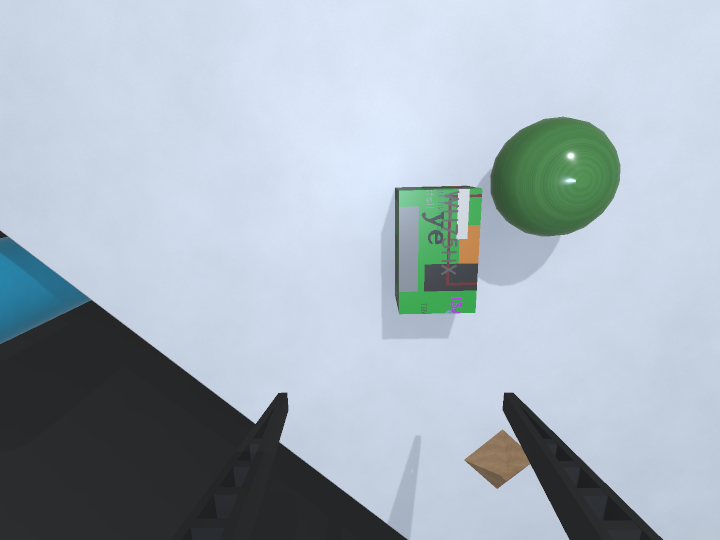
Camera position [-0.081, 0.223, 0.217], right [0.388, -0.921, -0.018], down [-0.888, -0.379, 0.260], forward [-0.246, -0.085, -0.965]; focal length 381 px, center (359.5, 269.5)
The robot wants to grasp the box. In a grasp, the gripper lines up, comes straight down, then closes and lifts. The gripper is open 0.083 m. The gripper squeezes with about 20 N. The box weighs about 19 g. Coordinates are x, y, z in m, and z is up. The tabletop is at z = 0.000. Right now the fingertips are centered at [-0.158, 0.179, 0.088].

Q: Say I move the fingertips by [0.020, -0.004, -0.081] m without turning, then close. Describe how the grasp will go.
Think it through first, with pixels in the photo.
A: Open fingertips: [334, 293] and [478, 292]
Their height above the table: 0.007 m
Way in: clear.
The fingers overlap it by 0.023 m from their tips.
Width at the pads: 0.040 m
Once gripped, the pads press on it about 5° from head-on.
Weight: about 19 g
Center of mass: [433, 248], 0.030 m horizontally from the middle of where it's gripped
The pads can hold that.
Answer: It's held firmly, and lifts cleanly.

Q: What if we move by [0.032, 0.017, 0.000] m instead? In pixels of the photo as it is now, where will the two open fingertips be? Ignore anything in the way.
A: [274, 315] and [503, 314]

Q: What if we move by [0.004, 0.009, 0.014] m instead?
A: [259, 407] and [499, 406]

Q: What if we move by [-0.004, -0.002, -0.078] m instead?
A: [315, 330] and [456, 329]
